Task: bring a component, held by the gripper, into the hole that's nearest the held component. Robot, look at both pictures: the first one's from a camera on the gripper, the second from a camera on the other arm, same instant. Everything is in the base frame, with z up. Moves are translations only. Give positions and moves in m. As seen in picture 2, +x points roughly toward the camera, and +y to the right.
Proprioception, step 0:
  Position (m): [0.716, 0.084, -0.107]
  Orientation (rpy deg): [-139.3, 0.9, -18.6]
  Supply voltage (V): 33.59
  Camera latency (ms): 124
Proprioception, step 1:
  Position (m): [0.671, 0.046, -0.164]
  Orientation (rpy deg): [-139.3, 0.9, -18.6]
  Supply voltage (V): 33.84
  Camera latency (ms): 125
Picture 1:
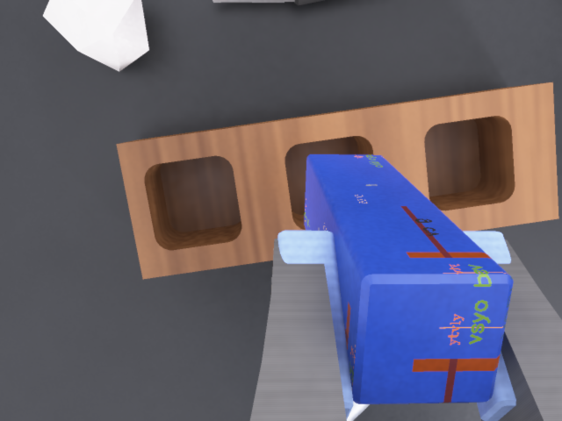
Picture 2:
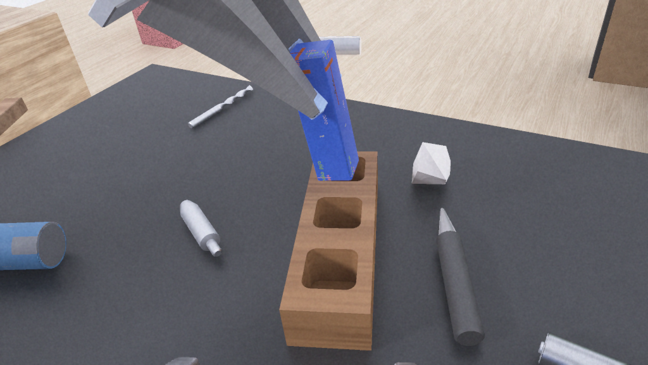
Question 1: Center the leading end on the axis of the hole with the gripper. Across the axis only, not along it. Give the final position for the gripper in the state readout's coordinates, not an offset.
[0.672, 0.044, -0.164]
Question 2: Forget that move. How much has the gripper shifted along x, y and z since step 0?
[-0.045, -0.038, -0.057]
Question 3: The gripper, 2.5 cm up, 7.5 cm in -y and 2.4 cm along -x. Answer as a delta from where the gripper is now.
[-0.024, -0.075, 0.025]
